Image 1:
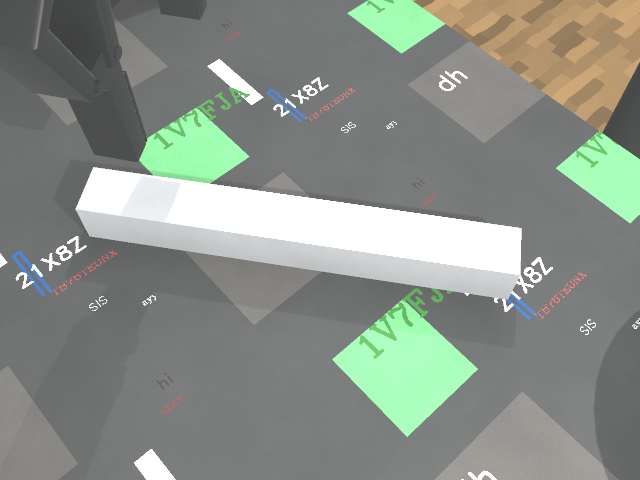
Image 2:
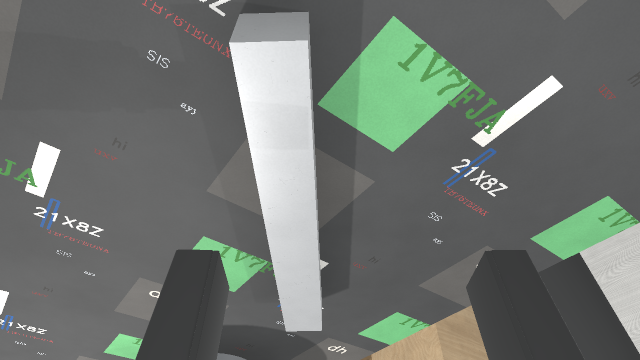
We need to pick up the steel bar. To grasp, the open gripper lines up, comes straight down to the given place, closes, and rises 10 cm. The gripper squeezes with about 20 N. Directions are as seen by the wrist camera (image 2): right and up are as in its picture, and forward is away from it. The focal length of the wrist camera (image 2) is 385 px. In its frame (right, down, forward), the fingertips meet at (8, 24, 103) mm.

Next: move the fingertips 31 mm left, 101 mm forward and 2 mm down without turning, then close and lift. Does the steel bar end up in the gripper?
Yes.
